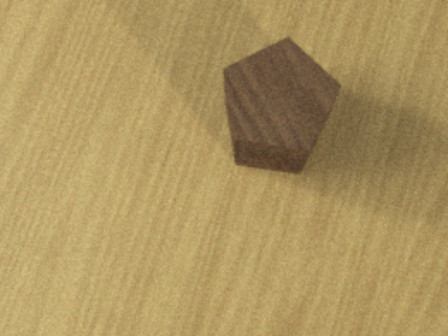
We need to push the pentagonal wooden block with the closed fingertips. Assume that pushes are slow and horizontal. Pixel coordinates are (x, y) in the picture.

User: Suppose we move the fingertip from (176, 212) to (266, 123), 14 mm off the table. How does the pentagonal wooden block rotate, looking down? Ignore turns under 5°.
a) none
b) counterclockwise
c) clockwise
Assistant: a
